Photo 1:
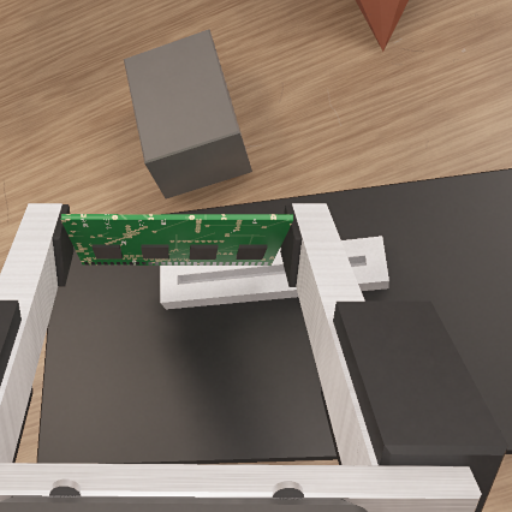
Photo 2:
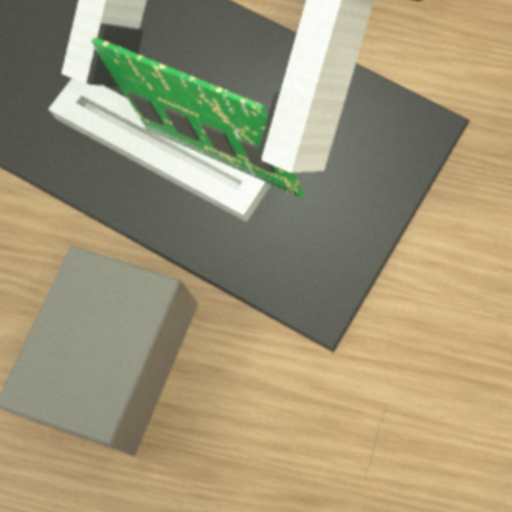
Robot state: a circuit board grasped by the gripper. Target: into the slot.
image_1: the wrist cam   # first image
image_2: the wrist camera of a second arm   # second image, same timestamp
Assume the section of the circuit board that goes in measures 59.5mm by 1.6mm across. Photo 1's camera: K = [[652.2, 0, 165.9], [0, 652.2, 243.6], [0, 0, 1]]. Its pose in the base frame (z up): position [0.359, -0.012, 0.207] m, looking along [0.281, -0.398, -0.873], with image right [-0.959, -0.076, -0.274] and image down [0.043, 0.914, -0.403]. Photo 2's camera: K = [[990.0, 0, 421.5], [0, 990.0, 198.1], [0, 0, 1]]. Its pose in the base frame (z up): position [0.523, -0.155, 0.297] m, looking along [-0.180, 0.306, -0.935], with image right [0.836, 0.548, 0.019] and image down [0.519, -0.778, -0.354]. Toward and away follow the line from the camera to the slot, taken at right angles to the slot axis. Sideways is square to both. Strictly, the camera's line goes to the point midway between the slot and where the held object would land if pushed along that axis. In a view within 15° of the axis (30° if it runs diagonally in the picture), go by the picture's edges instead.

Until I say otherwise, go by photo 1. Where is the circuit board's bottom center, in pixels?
(176, 263)
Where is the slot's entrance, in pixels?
(268, 270)
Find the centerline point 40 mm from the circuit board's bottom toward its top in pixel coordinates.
(176, 218)
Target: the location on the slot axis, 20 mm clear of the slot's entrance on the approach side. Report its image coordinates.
(258, 245)
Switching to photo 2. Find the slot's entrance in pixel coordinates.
(158, 141)
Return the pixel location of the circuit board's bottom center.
(222, 161)
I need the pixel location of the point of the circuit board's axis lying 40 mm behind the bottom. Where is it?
(174, 73)
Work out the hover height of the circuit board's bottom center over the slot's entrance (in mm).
14.5 mm
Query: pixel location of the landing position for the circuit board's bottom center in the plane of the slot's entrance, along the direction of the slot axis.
(230, 179)
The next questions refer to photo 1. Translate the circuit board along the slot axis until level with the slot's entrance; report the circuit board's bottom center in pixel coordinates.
(187, 279)
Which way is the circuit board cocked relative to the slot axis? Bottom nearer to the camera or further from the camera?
Further
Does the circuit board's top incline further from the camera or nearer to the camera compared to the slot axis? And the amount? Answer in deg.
Nearer, 12°
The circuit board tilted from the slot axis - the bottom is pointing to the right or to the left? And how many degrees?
Left, 11°
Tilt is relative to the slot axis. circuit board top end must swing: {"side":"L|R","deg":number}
{"side":"L","deg":11}
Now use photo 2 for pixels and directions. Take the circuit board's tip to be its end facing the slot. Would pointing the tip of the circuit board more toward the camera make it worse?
Yes
